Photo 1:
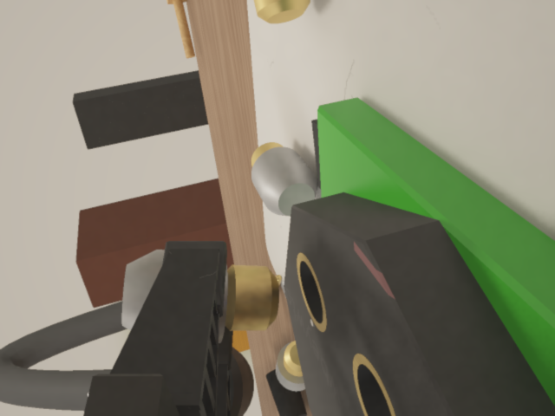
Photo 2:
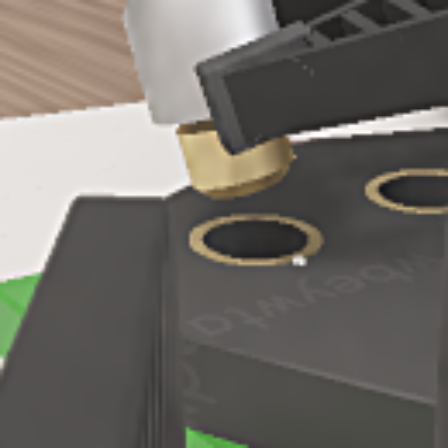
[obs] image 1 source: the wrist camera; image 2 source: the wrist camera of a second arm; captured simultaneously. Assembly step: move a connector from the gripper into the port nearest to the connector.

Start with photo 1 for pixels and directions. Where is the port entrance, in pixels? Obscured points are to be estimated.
[310, 291]

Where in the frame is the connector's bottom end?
[274, 298]

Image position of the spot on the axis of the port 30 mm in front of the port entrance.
[200, 324]

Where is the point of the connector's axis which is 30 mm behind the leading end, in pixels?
[157, 295]

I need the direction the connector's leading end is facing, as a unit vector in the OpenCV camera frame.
[0.97, 0.06, 0.22]

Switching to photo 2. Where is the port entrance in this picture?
[255, 239]

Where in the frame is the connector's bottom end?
[247, 186]

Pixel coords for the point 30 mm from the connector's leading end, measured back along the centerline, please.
[195, 4]

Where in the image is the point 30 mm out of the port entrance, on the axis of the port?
[256, 61]

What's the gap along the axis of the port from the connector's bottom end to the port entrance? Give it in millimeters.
9.7 mm

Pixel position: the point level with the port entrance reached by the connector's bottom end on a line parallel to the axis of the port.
[247, 242]

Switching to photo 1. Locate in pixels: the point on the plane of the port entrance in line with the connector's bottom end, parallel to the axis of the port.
[308, 288]

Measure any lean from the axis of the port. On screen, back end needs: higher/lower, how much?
Lower, 17°

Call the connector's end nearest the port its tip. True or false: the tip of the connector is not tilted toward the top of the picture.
True

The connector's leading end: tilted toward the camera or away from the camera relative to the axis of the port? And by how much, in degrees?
away, 5°

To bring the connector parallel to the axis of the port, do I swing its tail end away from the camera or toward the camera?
away
